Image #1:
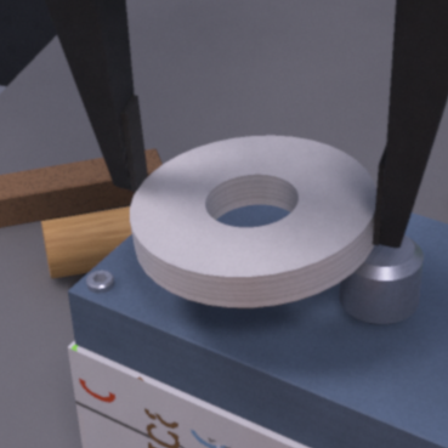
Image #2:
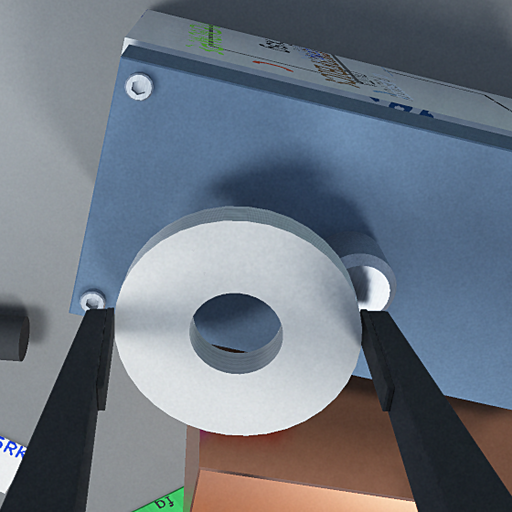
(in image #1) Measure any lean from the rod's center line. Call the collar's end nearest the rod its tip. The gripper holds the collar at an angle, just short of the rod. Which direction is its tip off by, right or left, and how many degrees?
Right, 4.1 degrees
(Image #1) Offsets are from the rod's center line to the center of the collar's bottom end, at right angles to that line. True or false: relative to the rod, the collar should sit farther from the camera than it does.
False
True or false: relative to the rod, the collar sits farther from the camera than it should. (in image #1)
True
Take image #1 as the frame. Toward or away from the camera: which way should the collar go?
Toward the camera
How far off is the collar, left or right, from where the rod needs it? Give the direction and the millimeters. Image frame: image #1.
27.4 mm left
